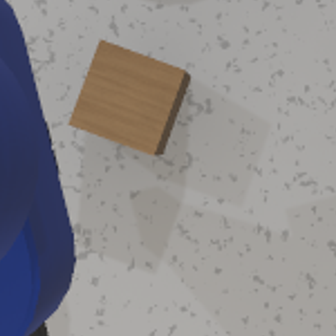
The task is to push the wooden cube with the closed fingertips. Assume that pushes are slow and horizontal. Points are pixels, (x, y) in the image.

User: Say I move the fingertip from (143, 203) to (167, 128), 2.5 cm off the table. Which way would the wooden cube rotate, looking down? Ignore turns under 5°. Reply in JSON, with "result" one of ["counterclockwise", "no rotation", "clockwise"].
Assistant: {"result": "counterclockwise"}

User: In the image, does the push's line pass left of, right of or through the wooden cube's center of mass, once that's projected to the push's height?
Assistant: Right of it

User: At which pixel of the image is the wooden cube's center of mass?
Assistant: (133, 99)
